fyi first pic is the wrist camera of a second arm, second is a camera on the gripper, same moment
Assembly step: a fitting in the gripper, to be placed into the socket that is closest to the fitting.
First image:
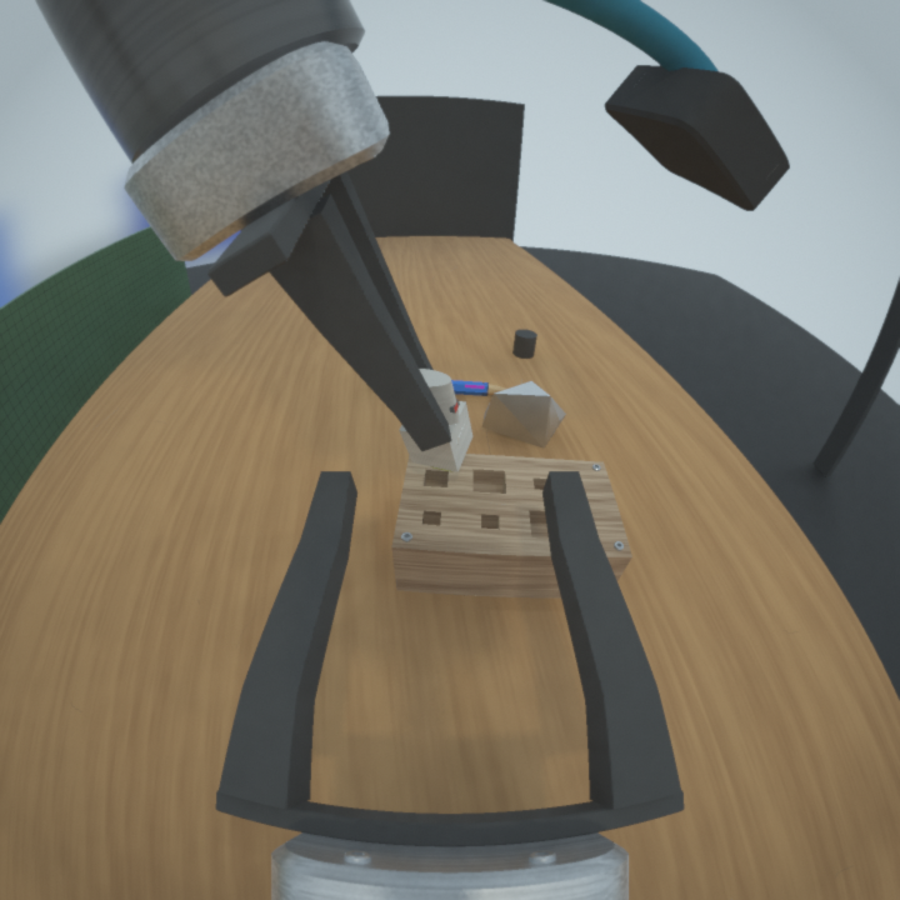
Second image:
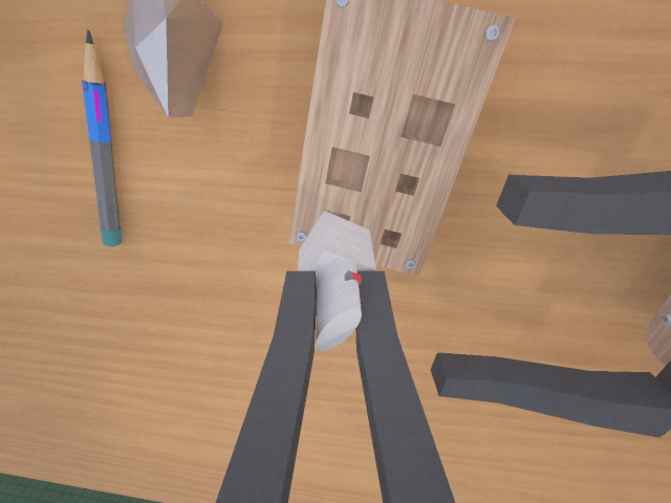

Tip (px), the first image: (446, 460)
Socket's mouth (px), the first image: (436, 477)
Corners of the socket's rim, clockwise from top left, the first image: (425, 469), (448, 470), (447, 486), (423, 485)
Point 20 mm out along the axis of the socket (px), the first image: (437, 444)
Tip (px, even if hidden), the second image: (333, 226)
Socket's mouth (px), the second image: (334, 224)
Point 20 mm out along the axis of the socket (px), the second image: (327, 245)
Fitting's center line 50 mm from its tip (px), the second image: (337, 326)
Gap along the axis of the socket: 11 mm
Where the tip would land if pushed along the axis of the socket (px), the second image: (337, 216)
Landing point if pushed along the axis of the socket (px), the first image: (445, 478)

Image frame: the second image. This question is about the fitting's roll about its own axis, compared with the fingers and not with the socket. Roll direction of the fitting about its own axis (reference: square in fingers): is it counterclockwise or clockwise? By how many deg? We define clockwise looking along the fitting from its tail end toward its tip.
Clockwise, 29°

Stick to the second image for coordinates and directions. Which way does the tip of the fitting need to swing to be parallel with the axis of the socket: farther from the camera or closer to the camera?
Farther

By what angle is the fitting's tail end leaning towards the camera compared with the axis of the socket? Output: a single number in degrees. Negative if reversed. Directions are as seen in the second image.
-10

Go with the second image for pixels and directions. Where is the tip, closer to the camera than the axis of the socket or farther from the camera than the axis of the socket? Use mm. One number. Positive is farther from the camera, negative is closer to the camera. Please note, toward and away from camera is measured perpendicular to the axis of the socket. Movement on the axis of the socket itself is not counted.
-4

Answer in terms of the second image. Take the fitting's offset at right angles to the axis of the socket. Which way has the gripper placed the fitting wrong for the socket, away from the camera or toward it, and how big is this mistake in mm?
Toward the camera, 4 mm.

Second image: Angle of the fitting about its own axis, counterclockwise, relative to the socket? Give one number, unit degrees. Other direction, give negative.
-18

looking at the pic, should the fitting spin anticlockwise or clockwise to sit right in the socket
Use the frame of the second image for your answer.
anticlockwise

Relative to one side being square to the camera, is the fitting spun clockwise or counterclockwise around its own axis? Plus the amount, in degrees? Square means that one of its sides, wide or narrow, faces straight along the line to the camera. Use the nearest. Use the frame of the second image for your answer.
Clockwise, 31°
